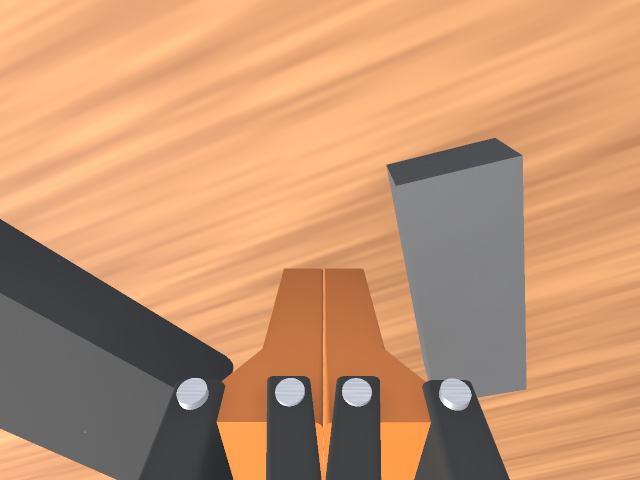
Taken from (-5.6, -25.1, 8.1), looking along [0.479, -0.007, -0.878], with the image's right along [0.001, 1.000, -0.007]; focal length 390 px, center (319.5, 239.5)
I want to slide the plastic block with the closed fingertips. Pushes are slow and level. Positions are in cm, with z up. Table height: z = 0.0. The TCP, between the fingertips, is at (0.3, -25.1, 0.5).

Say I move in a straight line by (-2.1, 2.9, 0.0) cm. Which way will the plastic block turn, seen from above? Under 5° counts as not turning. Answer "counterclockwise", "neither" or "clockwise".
clockwise

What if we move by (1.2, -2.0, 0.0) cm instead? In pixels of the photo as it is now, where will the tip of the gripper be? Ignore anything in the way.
(246, 341)

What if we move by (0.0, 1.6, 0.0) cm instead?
(389, 303)

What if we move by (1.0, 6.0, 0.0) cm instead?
(558, 334)
